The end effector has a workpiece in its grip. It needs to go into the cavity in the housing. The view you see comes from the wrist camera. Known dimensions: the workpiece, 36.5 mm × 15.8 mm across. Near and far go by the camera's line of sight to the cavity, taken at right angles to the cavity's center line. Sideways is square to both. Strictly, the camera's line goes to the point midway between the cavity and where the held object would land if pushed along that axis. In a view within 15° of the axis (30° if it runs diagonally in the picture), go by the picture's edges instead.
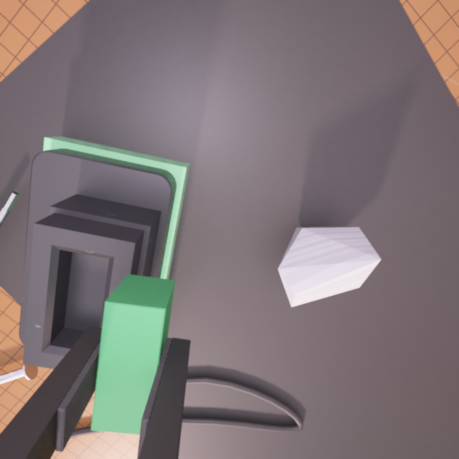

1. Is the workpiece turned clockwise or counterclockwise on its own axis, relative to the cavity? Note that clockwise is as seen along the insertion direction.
counterclockwise

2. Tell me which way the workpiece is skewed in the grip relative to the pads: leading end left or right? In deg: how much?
left, 2 degrees

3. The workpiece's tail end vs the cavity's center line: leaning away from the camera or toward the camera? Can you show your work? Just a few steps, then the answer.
If it were straight, the workpiece would be seen about 32° from end-on
It's seen about 24° from end-on
Its tail end leans 32 - 24 = 8° toward the camera, so its leading end points away from the camera
So: toward

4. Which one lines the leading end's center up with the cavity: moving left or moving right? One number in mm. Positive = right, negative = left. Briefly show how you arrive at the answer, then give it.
Leading end at (145,328), cavity at (76,306)
Gap along the axis ≈ 3.8 mm
Pushed straight in, it lands at (147,322)
Its miss has a component of 69.8 px right
Scale that way ≈ 2.9 px/mm
Offset = 69.8 / 2.9 = 24.1 mm
So: -24.1

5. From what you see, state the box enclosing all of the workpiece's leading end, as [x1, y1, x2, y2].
[116, 273, 175, 380]

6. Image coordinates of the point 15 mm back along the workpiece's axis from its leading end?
(137,347)

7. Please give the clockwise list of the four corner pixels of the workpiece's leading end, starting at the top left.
(128,273), (175,279), (161,380), (116,375)

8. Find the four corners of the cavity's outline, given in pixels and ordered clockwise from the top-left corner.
(57,251), (107,261), (94,356), (47,348)

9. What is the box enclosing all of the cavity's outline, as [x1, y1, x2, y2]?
[47, 251, 107, 356]

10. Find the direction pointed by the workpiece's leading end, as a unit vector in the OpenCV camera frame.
[-0.06, -0.13, 0.99]

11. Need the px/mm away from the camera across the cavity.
2.6

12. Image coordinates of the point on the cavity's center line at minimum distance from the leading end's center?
(72,311)

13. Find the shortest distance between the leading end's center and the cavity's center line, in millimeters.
25.0 mm
